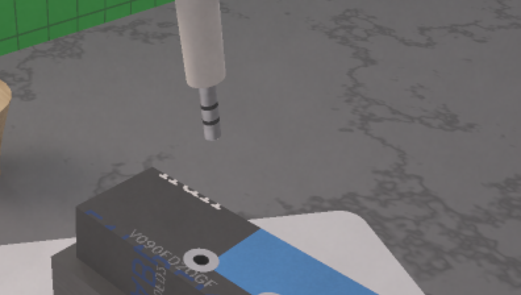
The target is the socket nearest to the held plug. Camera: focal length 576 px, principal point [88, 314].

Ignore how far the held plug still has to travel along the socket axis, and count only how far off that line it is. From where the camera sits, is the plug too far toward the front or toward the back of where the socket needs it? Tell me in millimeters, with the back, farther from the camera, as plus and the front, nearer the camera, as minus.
-1 mm
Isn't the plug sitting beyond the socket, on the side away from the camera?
No
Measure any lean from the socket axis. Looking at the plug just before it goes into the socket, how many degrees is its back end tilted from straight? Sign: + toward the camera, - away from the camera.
+7°
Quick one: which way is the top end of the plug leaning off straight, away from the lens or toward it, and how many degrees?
Toward the lens, 7°
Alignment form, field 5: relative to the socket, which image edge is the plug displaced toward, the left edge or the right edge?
Left edge
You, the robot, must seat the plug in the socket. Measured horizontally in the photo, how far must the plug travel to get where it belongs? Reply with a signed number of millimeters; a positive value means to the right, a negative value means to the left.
+2 mm
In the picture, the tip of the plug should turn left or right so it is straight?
left
